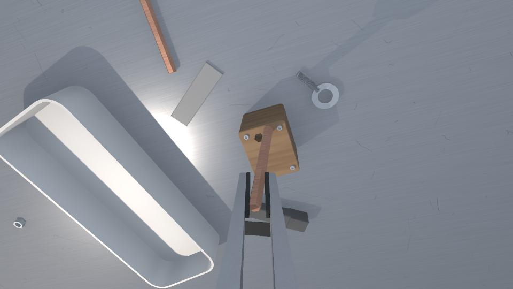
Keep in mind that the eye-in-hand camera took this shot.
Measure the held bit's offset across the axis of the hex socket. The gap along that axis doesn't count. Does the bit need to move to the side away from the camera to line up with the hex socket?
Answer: Yes

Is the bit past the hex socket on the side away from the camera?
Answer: No

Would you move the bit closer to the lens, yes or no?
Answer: No

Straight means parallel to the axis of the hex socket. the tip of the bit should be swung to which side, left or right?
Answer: left

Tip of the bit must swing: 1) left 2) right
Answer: 1

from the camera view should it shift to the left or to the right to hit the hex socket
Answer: to the left

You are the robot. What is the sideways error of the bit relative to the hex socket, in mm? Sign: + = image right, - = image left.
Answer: +6.6 mm

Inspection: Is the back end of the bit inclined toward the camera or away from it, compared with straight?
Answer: The back end is inclined 9° away from the camera.

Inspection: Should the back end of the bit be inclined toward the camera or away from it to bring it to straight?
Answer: The back end should be inclined 9° toward the camera.
